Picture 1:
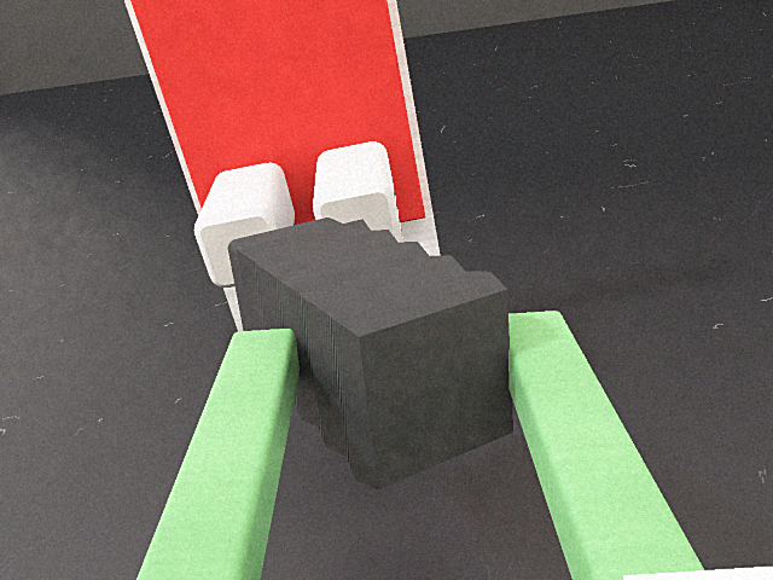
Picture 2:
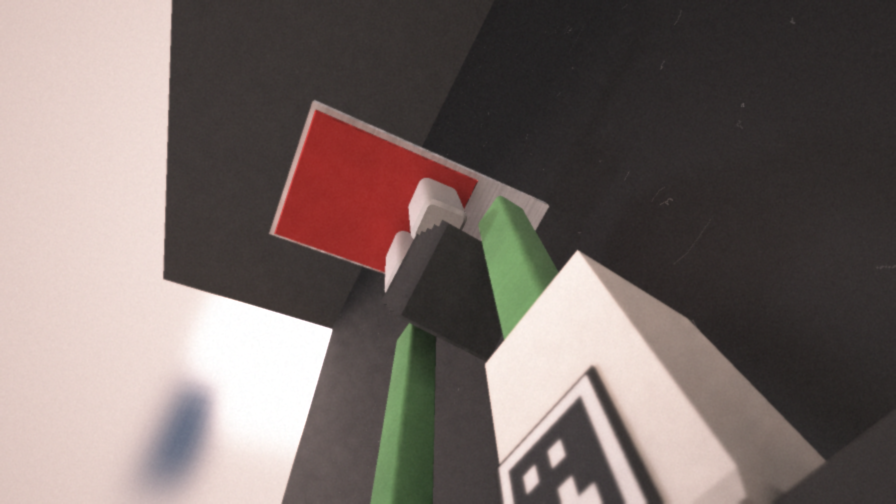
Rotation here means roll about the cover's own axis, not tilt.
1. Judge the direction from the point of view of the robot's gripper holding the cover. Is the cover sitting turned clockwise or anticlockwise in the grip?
Anticlockwise
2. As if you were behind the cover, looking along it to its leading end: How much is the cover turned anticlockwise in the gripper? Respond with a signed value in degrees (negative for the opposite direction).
2
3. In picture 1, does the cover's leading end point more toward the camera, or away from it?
Away
